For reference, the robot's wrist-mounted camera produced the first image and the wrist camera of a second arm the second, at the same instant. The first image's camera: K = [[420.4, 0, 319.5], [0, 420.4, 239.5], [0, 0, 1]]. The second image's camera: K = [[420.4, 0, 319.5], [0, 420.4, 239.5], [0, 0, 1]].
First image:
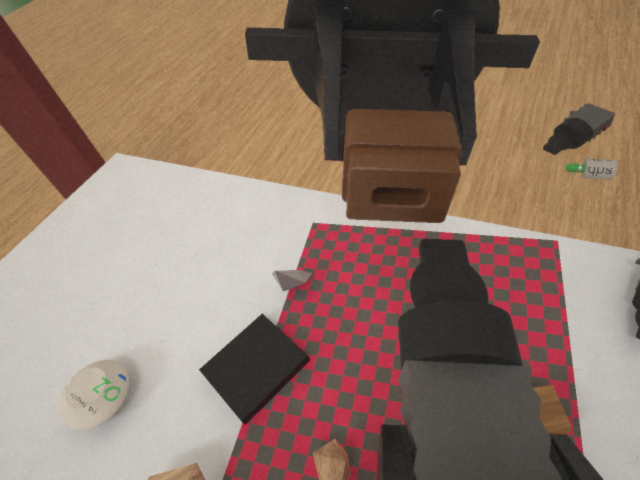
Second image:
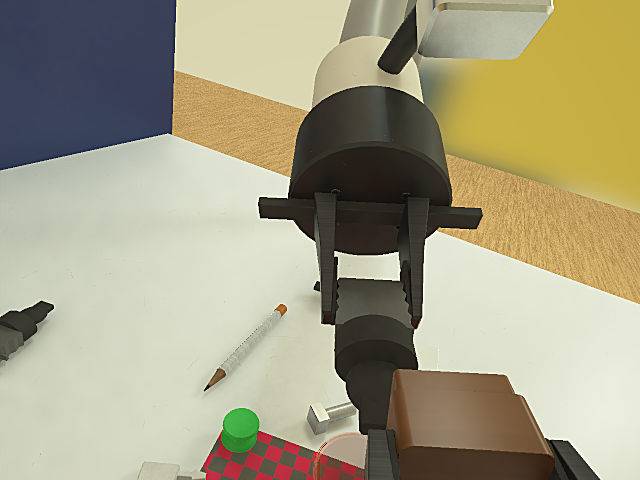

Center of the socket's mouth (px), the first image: (399, 197)
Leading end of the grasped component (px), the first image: (441, 244)
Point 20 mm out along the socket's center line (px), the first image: (404, 255)
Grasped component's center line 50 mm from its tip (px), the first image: (467, 415)
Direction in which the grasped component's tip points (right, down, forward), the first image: [0.06, -0.78, 0.62]
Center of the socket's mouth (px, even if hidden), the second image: (444, 400)
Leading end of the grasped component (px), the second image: (382, 430)
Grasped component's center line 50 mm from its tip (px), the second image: (371, 324)
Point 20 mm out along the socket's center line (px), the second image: (430, 349)
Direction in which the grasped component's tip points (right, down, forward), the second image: [-0.05, 0.44, -0.90]
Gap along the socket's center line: 2.9 mm
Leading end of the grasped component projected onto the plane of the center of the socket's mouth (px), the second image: (383, 439)
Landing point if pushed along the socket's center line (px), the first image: (440, 236)

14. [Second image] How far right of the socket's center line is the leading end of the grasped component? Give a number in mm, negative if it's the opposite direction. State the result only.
-18.3

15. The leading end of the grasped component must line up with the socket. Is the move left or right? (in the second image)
Right

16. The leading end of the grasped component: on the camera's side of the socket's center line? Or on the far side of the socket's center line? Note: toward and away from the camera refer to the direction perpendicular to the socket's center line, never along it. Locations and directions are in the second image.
Far side

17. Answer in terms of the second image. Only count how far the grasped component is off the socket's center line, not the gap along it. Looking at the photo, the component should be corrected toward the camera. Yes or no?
Yes

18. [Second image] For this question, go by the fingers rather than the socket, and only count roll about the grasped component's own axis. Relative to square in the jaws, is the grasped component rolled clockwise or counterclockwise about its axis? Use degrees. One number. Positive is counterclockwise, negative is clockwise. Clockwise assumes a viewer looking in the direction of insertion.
0

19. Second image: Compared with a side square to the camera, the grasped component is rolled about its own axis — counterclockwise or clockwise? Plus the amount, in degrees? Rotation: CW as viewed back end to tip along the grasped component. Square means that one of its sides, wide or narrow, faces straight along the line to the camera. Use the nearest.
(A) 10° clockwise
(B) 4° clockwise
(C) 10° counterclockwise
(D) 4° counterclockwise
C

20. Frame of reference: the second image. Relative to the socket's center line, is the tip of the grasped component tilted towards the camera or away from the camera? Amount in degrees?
0°

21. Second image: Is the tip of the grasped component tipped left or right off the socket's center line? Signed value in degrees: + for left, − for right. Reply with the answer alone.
0

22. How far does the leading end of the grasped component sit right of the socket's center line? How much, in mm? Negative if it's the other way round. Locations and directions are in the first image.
10.0

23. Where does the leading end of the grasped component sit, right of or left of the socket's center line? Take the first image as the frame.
Right
